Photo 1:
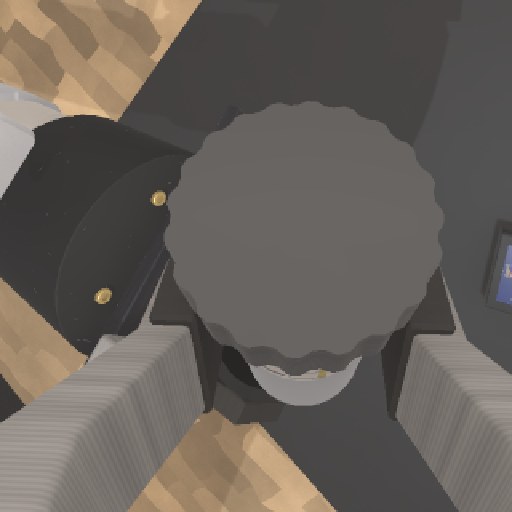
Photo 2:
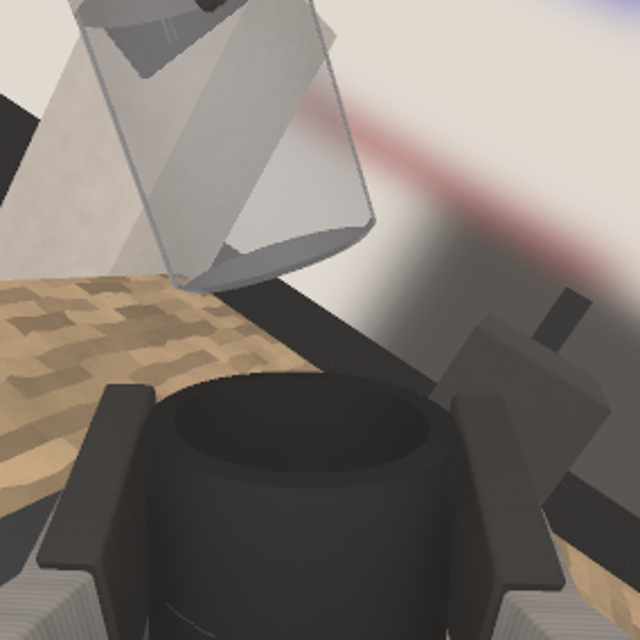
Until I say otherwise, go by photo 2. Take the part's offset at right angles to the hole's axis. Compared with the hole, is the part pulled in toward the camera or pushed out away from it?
Pushed out

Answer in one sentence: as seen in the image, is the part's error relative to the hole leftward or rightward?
Its error is leftward.

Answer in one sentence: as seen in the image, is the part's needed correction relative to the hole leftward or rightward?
Its needed correction is rightward.

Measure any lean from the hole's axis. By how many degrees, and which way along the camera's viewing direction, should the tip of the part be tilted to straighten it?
3° toward the camera

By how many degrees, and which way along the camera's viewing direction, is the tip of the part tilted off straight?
3° away from the camera

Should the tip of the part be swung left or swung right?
It should be swung left.
